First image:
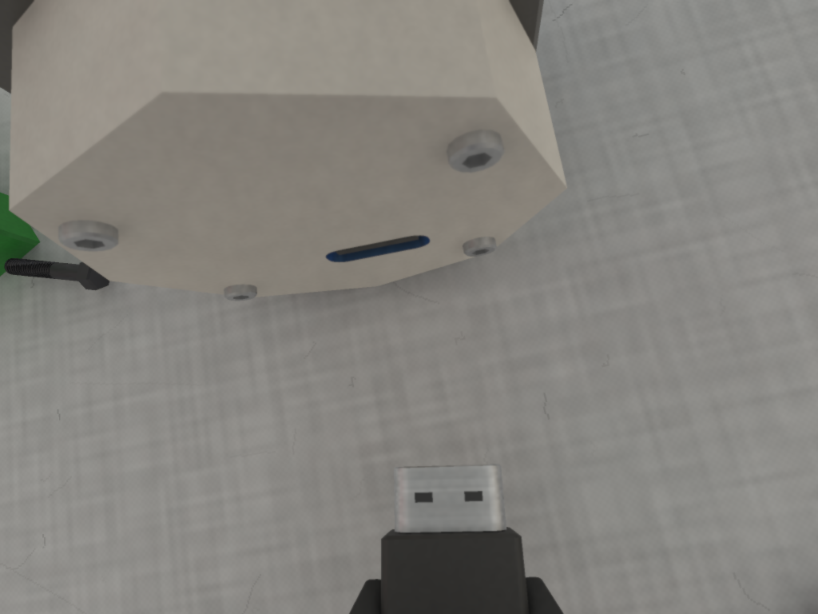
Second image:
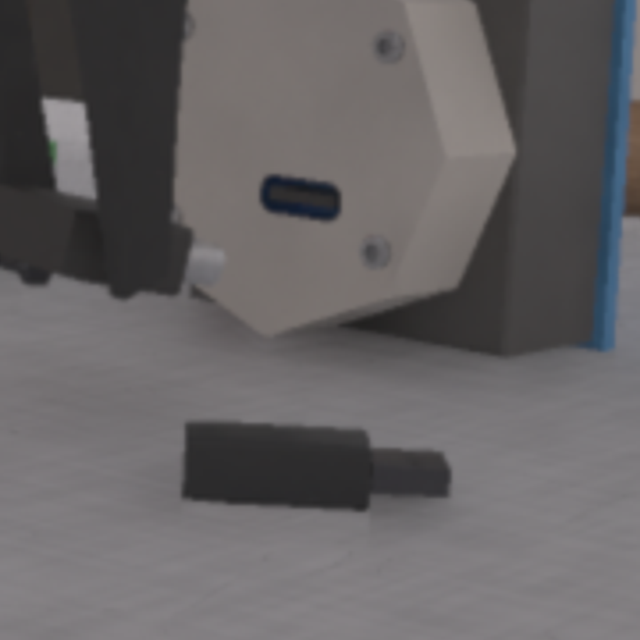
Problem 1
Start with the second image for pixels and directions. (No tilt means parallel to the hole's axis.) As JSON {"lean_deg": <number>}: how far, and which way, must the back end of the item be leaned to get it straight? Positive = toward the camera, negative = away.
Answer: {"lean_deg": 3}
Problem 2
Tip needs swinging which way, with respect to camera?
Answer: Away from the camera.
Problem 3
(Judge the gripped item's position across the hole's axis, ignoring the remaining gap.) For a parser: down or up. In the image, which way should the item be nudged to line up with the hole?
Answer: up
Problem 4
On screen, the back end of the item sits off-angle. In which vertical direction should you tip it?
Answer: Down
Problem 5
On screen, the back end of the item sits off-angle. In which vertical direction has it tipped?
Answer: Up
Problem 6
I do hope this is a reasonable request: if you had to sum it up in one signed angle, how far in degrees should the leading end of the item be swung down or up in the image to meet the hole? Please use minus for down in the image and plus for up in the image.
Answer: +11°
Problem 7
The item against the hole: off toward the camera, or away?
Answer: toward the camera
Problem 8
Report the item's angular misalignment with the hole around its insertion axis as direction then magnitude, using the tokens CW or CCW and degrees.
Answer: CW 6
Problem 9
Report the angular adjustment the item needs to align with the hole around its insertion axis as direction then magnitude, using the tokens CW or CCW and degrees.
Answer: CCW 6
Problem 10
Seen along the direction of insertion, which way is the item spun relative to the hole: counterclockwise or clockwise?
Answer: It's spun clockwise.
